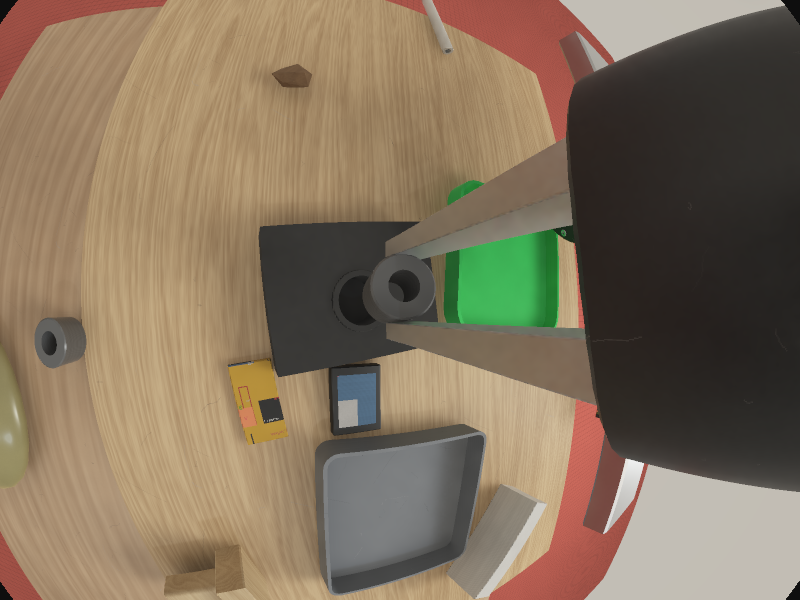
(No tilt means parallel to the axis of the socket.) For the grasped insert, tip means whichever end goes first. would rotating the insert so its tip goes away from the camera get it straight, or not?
no
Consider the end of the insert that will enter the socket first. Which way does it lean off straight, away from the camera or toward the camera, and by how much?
Away from the camera, 14°
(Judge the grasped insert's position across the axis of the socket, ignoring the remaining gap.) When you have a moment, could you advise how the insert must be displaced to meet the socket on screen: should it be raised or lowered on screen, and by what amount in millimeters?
Lowered, 1.1 mm
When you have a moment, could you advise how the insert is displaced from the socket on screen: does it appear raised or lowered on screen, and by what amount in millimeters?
Raised, 1.1 mm
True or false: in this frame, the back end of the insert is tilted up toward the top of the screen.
True
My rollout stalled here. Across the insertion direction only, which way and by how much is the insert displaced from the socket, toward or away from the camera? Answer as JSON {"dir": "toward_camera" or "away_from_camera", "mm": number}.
{"dir": "away_from_camera", "mm": 2.4}
